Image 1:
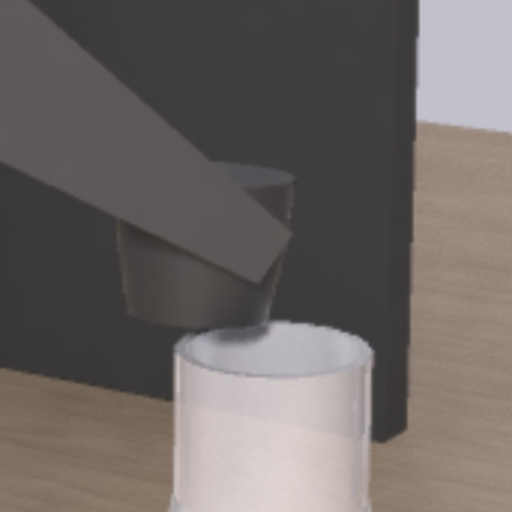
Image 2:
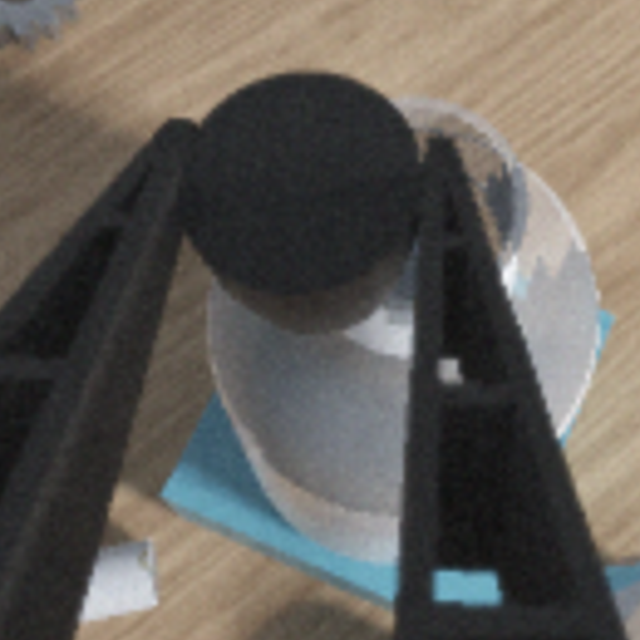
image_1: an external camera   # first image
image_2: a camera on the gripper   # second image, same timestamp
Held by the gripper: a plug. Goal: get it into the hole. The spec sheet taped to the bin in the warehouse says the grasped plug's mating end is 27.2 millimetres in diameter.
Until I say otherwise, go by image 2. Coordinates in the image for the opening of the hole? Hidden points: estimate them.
(415, 200)
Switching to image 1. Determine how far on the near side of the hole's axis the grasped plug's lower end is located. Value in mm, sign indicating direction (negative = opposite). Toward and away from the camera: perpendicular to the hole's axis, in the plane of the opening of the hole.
-9
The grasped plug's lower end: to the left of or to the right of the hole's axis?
Left
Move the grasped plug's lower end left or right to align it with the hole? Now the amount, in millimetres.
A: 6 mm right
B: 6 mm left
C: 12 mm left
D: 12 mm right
D
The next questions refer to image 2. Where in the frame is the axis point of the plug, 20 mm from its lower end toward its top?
(303, 189)
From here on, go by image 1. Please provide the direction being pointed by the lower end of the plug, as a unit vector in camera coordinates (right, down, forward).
[-0.04, 0.99, 0.16]
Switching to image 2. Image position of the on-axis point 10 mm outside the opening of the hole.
(417, 175)
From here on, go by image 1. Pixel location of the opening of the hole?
(273, 349)
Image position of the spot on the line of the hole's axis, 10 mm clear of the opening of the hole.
(274, 288)
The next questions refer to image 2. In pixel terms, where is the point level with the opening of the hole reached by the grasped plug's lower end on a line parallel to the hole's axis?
(321, 258)
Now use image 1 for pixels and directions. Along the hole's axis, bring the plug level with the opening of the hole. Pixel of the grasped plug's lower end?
(196, 332)
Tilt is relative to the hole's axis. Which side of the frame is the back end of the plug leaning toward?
Right
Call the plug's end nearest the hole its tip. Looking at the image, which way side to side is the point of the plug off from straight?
Left
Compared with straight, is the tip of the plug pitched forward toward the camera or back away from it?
The tip is pitched forward toward the camera.
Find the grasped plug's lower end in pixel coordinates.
(197, 314)
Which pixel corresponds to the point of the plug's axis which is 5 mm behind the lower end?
(198, 284)
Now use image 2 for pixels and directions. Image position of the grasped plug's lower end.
(320, 251)
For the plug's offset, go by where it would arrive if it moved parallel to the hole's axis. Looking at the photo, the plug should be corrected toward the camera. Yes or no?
No
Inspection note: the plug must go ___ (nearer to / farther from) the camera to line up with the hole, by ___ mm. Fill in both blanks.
Farther from, 8 mm
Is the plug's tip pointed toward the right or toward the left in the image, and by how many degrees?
Toward the right, 4°
